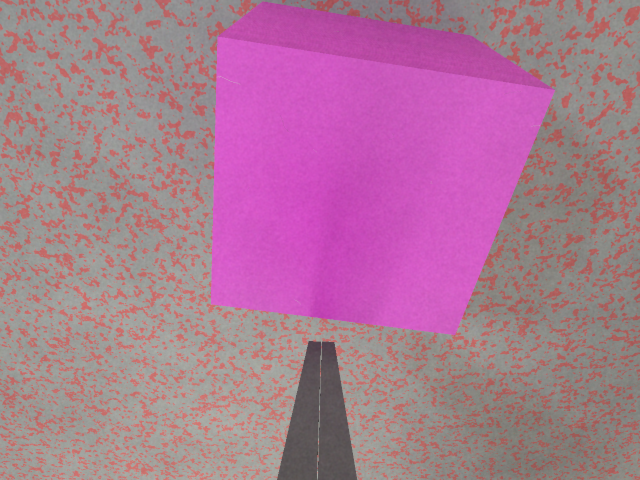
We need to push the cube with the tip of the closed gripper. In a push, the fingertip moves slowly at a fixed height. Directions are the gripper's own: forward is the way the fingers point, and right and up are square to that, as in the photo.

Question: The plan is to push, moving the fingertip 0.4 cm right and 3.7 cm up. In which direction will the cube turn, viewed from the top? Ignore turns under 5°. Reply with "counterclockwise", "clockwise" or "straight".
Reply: straight
